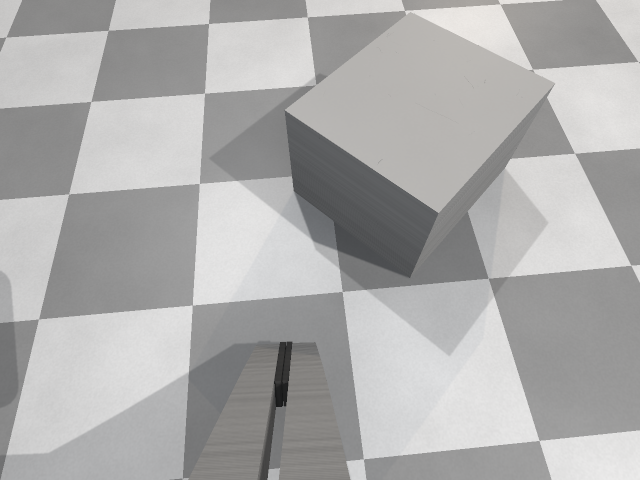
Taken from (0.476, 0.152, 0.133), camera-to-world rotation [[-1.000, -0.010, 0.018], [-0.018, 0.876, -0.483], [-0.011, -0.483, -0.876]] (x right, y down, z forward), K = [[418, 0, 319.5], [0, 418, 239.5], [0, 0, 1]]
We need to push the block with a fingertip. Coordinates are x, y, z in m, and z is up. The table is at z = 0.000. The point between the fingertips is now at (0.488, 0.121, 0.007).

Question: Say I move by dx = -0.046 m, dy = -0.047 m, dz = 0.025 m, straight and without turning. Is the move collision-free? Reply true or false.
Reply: false
